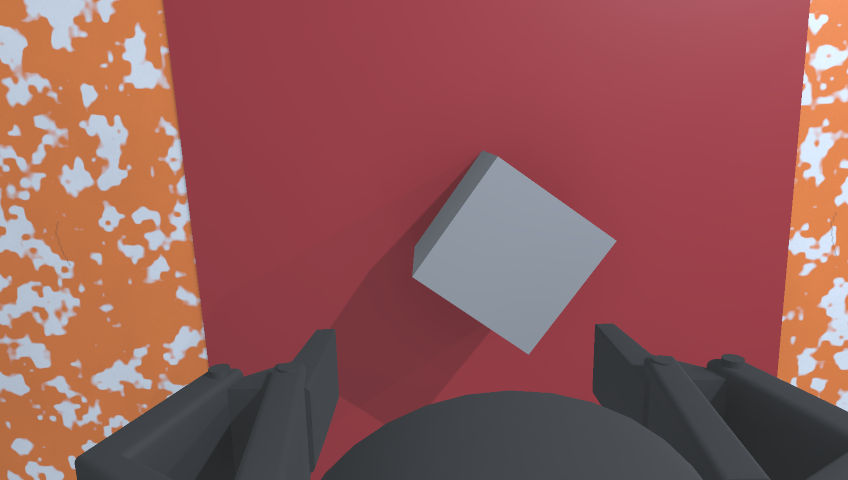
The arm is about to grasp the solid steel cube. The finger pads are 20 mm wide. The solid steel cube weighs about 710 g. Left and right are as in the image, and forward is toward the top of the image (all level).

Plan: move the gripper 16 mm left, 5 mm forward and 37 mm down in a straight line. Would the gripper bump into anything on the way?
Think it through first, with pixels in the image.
Path of the gripper's tip: (465, 361) to (411, 301)
Height above the table: 67 mm to 30 mm
After 25 mm, a finger hits the solid steel cube at (544, 289).
Answer: Yes
